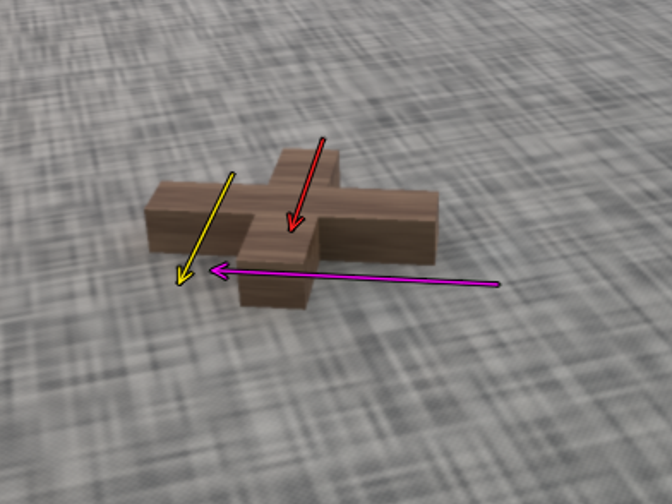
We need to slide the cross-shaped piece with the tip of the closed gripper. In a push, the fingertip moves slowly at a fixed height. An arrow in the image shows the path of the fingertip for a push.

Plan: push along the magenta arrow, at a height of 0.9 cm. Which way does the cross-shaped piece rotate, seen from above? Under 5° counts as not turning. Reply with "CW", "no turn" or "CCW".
CW
